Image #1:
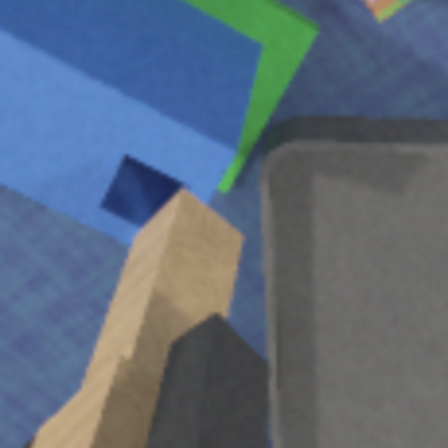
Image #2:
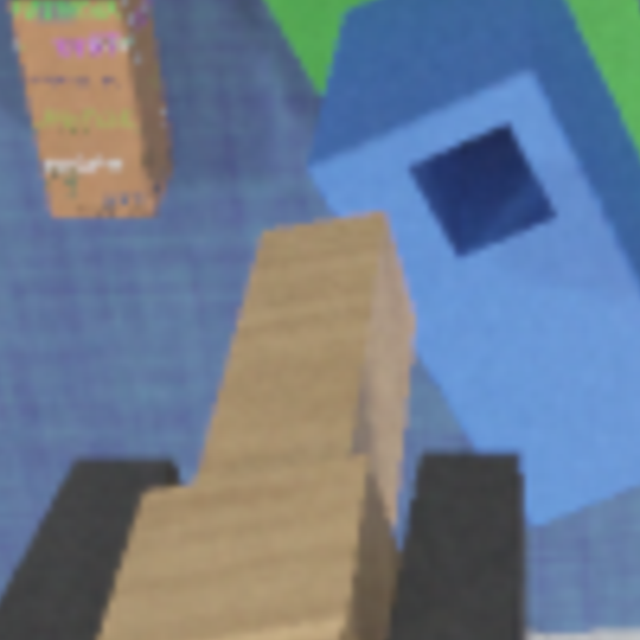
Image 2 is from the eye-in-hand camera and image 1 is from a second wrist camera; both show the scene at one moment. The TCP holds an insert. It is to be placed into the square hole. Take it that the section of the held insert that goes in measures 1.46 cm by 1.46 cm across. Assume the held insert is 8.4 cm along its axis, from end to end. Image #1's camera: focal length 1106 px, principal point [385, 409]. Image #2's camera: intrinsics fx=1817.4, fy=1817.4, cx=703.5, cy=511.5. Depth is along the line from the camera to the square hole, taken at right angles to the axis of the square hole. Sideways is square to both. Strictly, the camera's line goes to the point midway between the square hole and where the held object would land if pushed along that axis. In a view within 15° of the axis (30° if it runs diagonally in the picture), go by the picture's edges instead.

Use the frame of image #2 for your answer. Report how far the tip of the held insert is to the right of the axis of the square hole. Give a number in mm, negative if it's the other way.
-16.3
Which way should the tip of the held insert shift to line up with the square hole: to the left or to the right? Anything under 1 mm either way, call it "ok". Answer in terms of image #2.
Right
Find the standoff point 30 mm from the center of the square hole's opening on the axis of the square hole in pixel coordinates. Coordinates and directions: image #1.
[117, 271]
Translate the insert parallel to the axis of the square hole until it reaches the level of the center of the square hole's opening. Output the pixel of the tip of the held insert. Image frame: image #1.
[209, 167]
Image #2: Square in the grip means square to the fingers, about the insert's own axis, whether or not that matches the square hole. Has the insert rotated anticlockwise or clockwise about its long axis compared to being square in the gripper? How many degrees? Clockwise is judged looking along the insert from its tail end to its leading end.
8.3° anticlockwise
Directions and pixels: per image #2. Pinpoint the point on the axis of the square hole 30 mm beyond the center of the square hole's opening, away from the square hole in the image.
[478, 298]
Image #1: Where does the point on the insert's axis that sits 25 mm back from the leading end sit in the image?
[170, 305]
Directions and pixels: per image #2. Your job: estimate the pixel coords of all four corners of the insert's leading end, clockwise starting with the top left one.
[274, 233], [379, 215], [406, 308], [304, 326]
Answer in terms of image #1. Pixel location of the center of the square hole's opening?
[144, 197]
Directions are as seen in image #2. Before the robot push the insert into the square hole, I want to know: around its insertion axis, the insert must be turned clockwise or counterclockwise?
Counterclockwise
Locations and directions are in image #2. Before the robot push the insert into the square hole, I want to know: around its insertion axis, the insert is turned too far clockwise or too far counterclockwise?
Too far clockwise
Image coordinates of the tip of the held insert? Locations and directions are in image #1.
[190, 232]
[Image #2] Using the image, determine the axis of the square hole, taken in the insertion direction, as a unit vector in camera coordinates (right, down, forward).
[-0.08, -0.57, 0.82]
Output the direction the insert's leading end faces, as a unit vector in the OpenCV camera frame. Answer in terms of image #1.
[0.01, -0.63, 0.77]
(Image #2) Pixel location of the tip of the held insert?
[341, 271]
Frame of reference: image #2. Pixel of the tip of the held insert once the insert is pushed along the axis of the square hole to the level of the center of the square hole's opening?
[358, 176]
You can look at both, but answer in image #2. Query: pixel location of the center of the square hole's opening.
[482, 192]
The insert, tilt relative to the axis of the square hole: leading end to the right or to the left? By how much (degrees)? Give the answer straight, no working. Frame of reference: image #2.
0.0°
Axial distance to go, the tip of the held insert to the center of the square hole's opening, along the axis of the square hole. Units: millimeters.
27.4 mm
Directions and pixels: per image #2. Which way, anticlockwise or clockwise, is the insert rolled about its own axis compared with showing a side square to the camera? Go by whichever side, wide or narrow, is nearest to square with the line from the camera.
Anticlockwise
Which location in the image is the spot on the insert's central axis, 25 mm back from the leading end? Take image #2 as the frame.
[322, 378]
